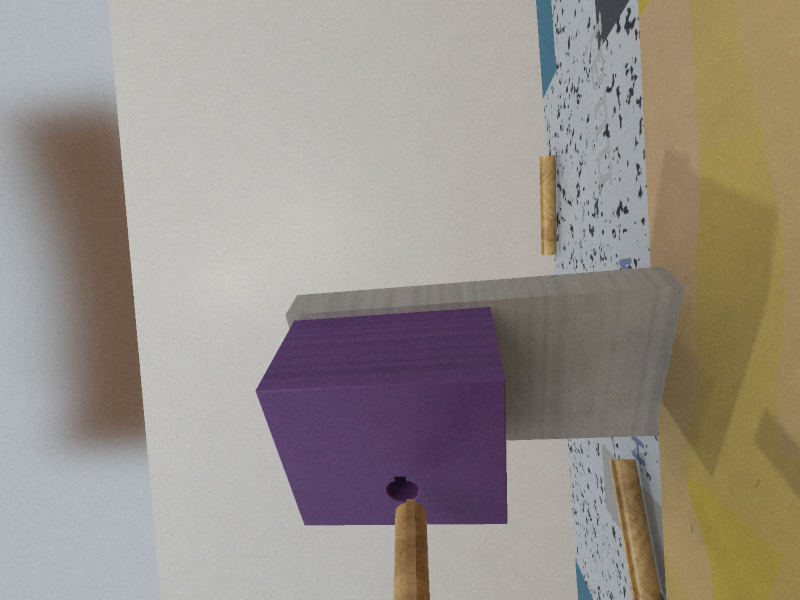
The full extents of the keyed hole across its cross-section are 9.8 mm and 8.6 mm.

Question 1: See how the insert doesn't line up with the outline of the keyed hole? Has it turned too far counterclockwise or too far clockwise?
clockwise
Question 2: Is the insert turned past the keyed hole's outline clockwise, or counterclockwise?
clockwise
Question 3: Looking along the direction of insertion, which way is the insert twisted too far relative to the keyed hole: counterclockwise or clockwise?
clockwise
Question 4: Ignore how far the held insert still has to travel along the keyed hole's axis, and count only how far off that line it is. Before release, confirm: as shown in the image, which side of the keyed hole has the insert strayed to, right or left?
Right
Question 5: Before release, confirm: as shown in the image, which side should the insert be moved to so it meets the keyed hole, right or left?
Left
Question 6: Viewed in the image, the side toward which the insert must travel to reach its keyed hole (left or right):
Left
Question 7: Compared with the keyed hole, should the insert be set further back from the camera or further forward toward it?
Further back
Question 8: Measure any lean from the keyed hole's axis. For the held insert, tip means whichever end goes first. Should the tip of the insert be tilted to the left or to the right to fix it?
The tip should be tilted to the right.
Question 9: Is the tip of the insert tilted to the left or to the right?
The tip is tilted to the left.
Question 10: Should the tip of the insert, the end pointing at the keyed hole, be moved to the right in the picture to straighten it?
Yes
